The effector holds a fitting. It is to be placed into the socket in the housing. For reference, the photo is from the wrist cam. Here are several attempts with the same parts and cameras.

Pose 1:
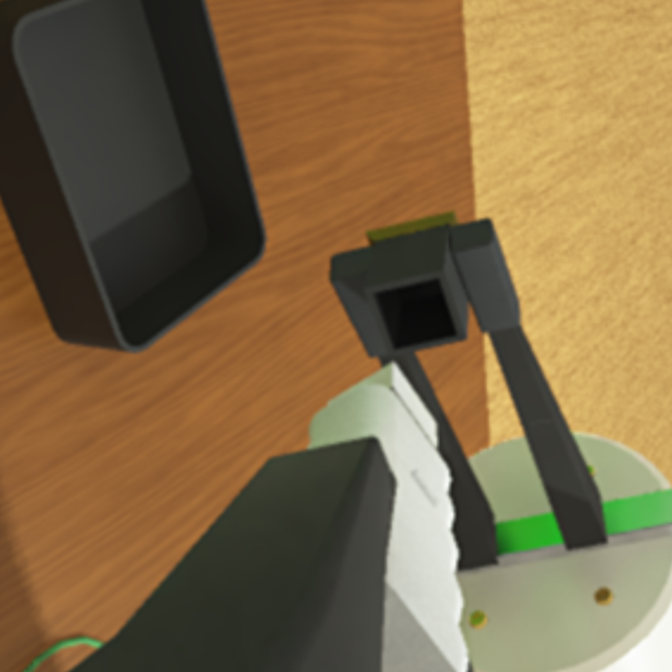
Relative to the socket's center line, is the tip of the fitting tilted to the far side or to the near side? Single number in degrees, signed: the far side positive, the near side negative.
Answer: 14

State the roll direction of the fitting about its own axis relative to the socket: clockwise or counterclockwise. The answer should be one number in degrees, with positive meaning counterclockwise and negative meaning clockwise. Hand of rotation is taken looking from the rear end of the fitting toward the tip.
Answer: 16

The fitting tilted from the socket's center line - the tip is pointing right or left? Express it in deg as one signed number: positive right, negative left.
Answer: -3

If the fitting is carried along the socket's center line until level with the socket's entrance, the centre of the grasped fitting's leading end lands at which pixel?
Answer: (398, 317)

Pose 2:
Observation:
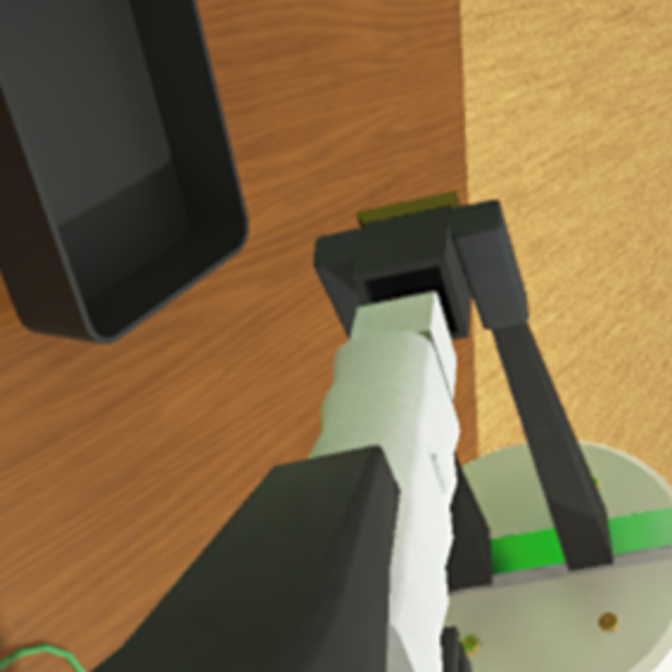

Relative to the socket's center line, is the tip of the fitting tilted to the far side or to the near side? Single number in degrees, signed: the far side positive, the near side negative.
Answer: 0

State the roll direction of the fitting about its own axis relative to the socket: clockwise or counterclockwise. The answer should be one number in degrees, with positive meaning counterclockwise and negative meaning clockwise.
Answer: 0

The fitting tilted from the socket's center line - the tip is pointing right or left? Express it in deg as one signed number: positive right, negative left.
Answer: 0

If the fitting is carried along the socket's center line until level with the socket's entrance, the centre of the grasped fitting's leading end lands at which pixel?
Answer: (411, 307)

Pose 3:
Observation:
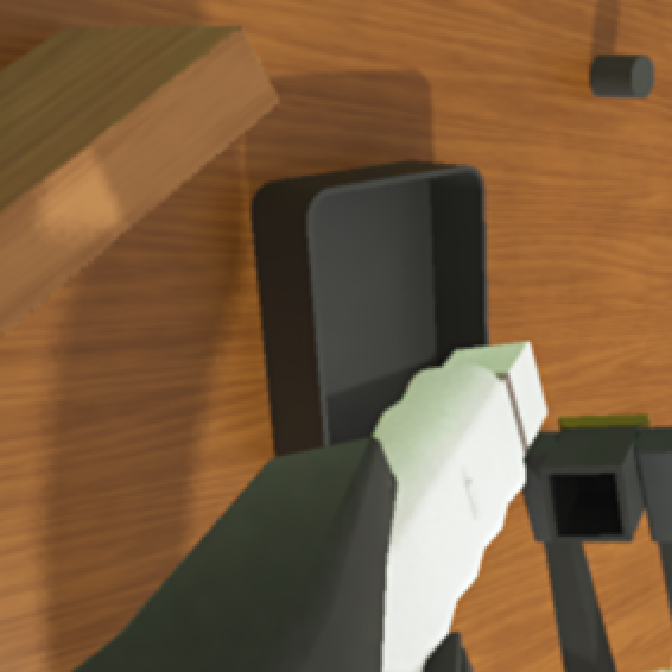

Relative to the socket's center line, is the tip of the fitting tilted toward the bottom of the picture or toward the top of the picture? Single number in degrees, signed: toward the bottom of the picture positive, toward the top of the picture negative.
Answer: -5

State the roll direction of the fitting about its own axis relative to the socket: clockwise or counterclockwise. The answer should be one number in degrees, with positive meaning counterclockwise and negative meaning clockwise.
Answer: 3

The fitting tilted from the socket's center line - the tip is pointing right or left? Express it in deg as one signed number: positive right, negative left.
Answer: -1

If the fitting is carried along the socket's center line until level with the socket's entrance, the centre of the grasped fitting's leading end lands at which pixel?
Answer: (533, 344)

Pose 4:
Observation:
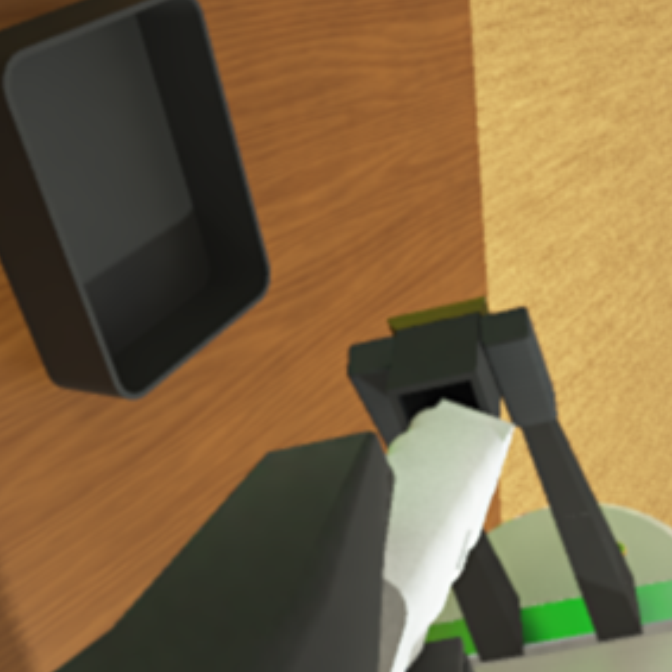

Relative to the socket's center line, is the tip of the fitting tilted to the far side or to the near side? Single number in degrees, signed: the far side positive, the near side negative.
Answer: 19

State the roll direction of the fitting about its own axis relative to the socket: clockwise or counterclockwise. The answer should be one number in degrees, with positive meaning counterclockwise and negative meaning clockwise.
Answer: -30

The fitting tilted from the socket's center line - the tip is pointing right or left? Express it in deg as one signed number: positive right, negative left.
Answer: 11

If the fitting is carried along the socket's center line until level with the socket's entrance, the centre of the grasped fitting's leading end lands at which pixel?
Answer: (469, 428)
